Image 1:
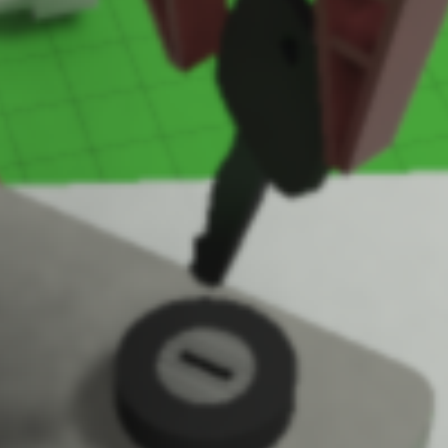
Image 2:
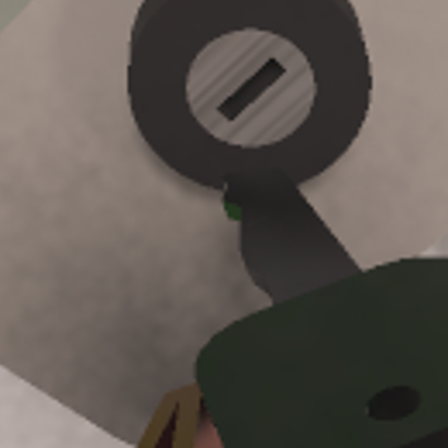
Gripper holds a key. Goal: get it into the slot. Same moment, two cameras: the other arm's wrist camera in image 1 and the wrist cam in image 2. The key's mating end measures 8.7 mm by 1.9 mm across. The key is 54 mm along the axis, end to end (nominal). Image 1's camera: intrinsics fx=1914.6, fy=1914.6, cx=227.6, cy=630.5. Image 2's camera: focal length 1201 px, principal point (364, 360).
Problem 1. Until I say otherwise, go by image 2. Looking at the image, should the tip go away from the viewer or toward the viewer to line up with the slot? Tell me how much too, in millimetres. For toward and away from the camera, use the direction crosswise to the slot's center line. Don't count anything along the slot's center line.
toward, 1 mm

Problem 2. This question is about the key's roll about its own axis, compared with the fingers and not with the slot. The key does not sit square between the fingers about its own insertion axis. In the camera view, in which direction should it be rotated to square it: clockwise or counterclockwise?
Counterclockwise

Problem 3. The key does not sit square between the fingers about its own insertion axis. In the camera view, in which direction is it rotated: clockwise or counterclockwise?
Clockwise

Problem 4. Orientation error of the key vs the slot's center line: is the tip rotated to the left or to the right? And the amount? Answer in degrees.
left, 12 deg

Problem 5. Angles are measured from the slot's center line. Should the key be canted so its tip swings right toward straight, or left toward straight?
Right

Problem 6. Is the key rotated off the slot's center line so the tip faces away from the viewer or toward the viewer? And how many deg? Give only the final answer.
away, 10 deg

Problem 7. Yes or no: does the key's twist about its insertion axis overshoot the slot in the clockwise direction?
Yes

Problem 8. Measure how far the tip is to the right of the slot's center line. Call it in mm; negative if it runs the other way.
-2

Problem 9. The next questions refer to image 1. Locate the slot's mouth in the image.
(206, 365)

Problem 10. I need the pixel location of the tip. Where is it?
(197, 273)

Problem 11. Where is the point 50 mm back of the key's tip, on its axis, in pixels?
(300, 45)

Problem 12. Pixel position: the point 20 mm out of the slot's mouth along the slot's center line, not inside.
(209, 275)

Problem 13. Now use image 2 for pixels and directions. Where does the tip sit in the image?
(236, 179)

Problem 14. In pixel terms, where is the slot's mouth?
(251, 89)

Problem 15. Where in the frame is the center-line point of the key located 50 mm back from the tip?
(399, 421)

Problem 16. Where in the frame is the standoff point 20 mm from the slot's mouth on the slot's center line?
(259, 180)

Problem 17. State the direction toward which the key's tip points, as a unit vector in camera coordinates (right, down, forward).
[-0.32, -0.46, 0.83]

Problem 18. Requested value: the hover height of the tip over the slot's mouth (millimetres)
18 mm

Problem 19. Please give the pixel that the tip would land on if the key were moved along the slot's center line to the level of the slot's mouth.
(231, 97)

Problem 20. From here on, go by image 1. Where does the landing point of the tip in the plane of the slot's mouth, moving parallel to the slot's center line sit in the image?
(195, 355)

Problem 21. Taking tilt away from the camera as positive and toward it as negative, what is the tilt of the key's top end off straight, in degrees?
-8°

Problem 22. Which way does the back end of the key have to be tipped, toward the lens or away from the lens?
Away from the lens
